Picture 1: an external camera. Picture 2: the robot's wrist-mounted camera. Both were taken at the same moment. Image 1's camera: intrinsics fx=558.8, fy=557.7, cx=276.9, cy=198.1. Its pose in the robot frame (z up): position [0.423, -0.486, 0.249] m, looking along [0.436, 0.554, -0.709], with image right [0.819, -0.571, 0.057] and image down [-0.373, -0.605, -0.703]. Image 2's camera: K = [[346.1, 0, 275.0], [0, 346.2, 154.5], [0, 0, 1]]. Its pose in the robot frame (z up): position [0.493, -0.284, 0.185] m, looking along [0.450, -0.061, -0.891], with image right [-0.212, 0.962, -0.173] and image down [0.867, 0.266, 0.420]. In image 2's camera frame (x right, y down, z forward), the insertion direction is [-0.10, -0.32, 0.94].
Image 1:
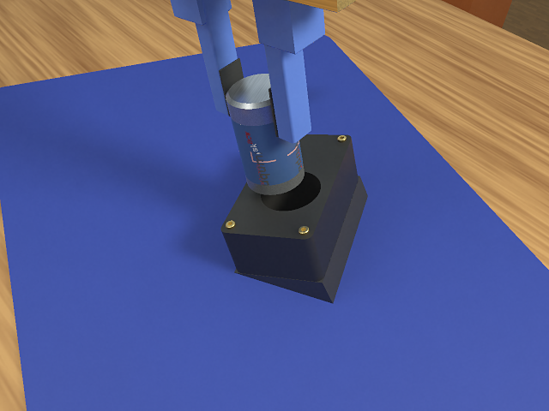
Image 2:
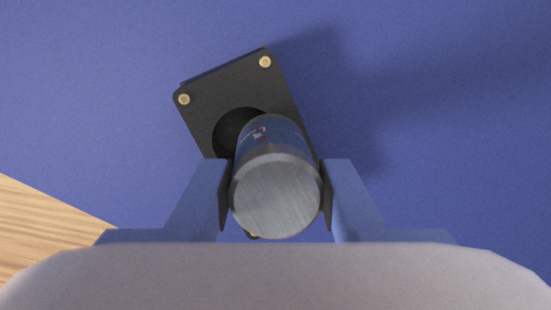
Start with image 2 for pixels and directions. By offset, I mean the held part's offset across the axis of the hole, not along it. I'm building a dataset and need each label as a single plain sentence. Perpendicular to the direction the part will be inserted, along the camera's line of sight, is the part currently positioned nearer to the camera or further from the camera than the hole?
It is positioned further from the camera.
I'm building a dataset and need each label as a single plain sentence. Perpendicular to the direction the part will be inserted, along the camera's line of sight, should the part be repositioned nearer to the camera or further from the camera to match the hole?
It should be repositioned nearer to the camera.
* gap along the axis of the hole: 2.8 mm
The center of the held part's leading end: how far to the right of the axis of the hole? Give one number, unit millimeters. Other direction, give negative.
11.9
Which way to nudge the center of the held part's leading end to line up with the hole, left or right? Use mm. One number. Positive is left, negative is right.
11.9
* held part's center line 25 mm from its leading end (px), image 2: [273, 163]
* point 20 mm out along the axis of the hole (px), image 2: [247, 152]
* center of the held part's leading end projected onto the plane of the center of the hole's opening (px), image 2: [270, 143]
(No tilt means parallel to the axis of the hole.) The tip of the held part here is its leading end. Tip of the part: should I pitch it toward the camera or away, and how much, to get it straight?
Away, 1.5°
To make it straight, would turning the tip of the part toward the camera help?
No
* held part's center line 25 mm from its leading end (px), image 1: [268, 143]
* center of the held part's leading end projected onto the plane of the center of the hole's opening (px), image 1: [277, 182]
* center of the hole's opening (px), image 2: [246, 140]
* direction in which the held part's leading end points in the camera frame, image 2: [-0.05, -0.35, 0.94]
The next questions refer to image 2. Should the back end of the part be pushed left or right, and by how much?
Right, 3.2°
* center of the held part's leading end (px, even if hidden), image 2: [271, 144]
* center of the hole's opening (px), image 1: [290, 190]
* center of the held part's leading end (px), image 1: [276, 178]
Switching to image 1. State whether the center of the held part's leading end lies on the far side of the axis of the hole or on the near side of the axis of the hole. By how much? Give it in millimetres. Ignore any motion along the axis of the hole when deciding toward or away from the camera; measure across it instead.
far side, 10.8 mm
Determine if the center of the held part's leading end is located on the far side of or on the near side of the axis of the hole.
far side
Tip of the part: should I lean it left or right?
Right.
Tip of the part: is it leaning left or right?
Left.
